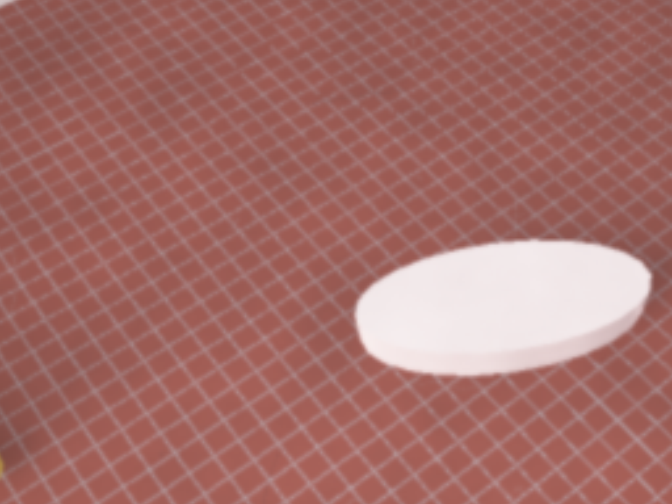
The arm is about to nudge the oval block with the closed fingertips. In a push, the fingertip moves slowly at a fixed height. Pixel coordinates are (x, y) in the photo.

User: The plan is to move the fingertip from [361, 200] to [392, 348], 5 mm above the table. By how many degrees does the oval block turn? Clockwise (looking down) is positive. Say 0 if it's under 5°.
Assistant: -24
